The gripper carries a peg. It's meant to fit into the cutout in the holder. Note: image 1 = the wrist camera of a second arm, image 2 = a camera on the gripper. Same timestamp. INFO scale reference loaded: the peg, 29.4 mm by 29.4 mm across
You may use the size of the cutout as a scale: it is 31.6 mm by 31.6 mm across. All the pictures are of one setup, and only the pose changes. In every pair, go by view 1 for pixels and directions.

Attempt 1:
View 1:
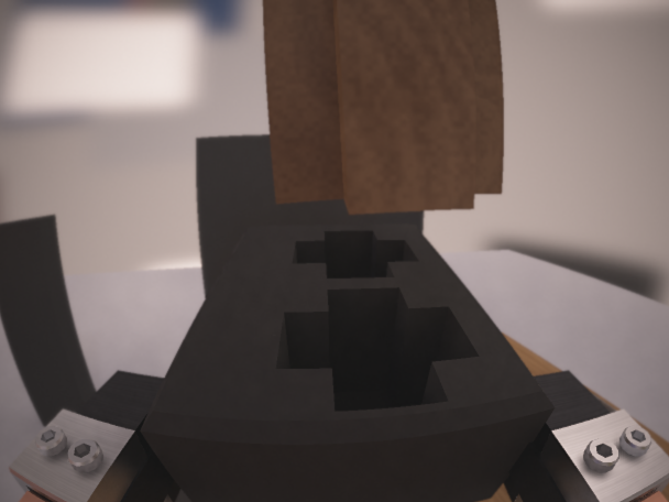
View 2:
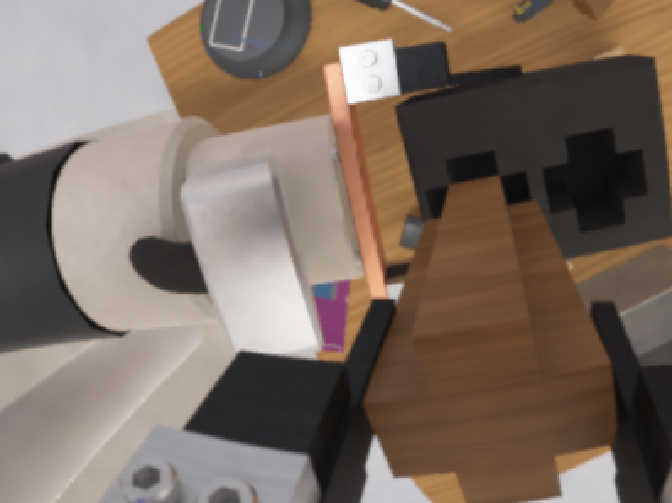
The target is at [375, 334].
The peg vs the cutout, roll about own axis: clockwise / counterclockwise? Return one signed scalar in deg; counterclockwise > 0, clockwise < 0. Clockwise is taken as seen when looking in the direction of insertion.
-1
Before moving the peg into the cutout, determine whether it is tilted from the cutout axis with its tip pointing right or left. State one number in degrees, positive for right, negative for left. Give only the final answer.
+4
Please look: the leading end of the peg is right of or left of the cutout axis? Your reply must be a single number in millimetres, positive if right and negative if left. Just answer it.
+0.2
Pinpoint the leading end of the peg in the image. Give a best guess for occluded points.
[387, 187]

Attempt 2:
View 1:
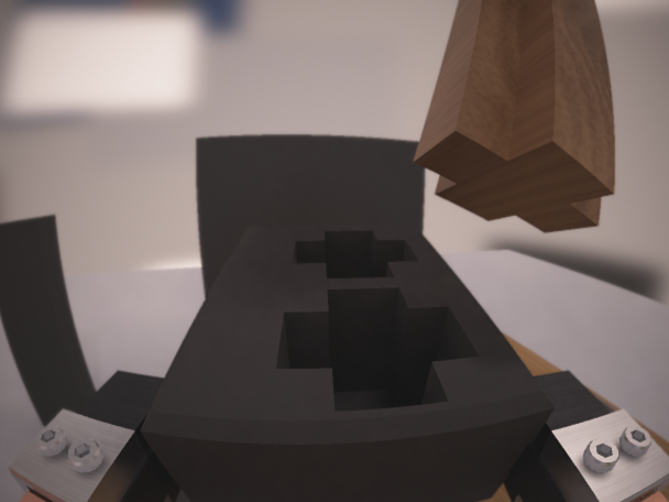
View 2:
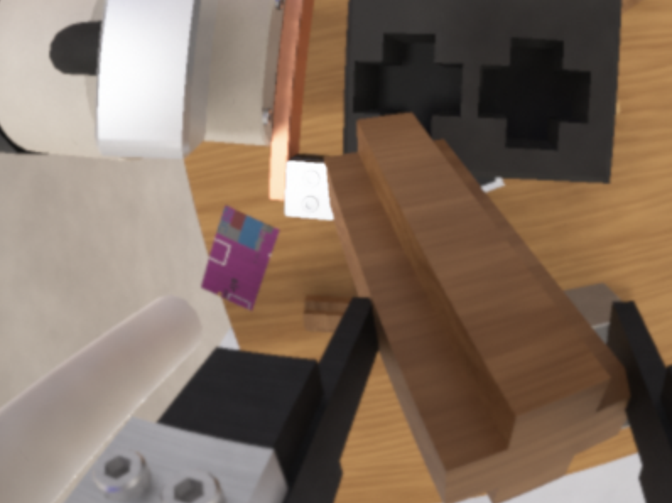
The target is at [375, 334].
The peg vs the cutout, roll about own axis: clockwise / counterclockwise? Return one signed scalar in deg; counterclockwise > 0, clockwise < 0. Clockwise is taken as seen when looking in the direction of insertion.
+3
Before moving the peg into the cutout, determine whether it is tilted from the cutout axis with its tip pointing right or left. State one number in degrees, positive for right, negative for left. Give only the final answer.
-8
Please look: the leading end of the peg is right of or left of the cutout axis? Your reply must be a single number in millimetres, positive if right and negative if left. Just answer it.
+18.3
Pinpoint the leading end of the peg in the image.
[512, 192]

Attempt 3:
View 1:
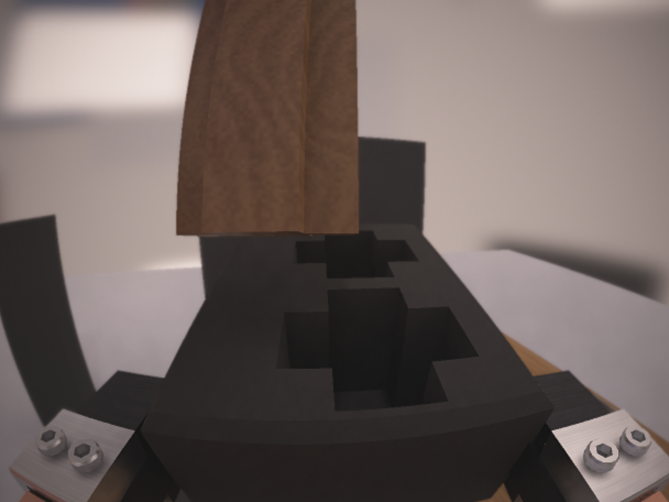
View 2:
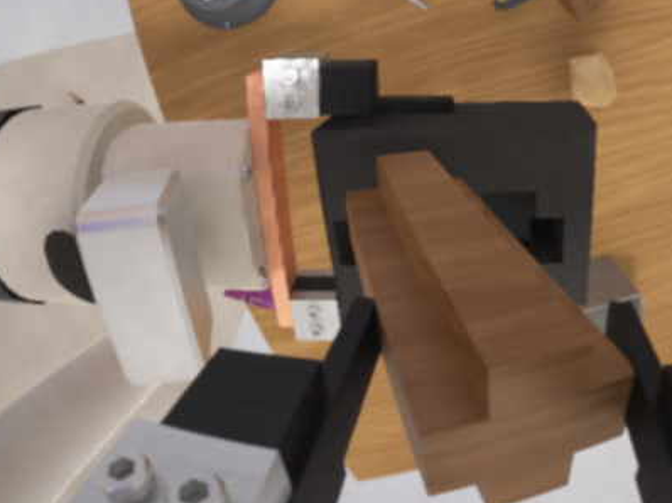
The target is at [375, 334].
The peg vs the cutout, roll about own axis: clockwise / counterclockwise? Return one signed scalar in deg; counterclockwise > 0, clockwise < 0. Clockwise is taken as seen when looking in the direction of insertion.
-2
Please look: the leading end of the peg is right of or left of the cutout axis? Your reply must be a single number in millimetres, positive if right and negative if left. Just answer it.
-17.5
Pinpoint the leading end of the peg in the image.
[269, 234]
